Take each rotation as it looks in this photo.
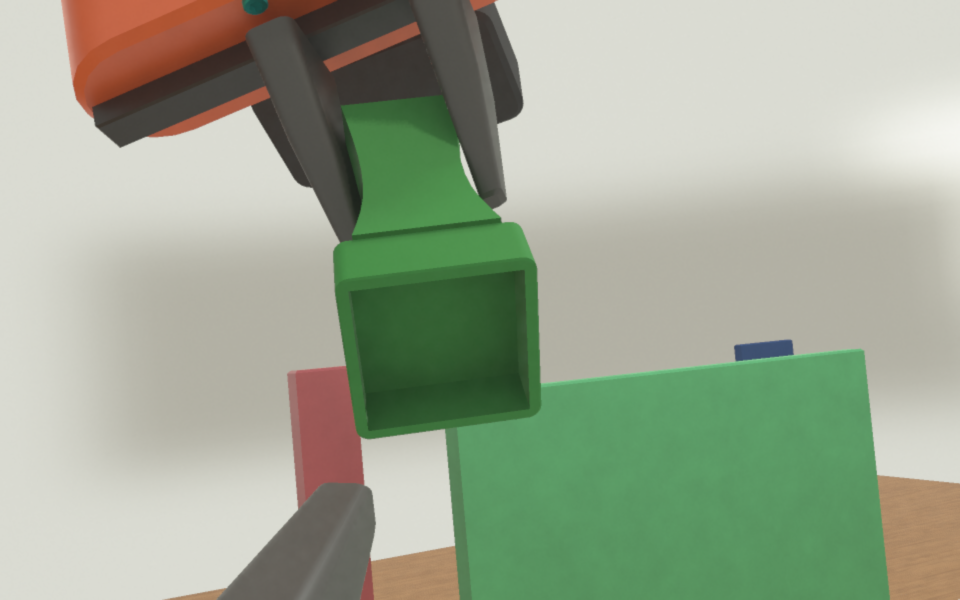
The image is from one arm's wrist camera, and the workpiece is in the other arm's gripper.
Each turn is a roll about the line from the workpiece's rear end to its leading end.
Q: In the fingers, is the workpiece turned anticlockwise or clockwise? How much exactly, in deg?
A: clockwise, 18°

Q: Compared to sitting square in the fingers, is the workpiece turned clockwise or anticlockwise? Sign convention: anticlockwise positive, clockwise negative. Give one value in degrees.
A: -18
